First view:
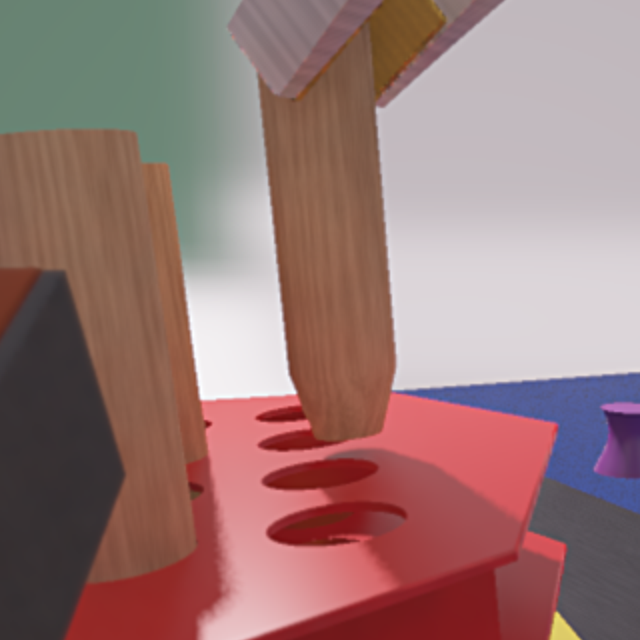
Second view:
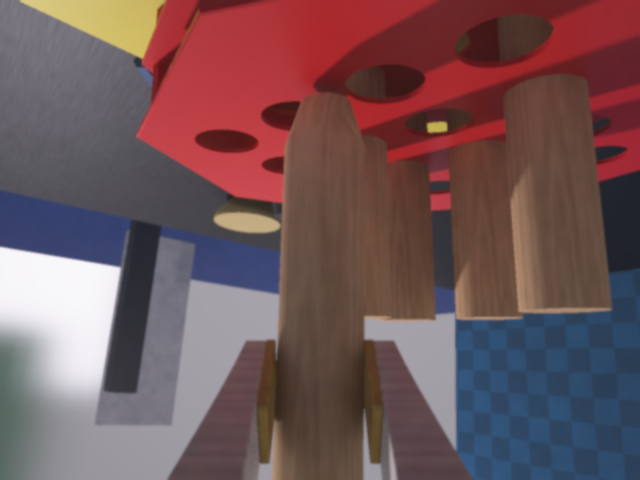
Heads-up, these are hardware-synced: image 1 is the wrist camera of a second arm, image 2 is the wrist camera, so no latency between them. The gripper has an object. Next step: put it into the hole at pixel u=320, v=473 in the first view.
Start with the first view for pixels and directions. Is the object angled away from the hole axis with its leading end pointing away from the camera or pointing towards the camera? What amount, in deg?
towards, 1°
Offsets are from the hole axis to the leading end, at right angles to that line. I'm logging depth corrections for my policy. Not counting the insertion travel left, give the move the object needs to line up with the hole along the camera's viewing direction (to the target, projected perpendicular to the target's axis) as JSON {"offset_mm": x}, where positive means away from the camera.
{"offset_mm": -14.6}
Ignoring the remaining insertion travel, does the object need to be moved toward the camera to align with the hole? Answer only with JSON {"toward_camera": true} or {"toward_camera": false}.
{"toward_camera": true}
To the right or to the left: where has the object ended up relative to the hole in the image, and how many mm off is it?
To the right, 6.2 mm
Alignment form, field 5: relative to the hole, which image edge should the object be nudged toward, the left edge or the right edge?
Left edge
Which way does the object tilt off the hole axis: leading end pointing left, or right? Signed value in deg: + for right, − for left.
-1
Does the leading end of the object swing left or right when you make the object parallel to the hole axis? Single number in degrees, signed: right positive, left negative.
1
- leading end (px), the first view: (348, 433)
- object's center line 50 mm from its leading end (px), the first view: (324, 171)
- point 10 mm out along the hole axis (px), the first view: (313, 419)
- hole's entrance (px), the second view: (385, 85)
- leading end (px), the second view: (326, 104)
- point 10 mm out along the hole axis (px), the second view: (386, 121)
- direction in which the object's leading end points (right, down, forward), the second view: [0.02, -0.98, 0.20]
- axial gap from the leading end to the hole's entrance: 3.7 mm
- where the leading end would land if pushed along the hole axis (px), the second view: (326, 91)
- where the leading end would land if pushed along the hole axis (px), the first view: (351, 451)
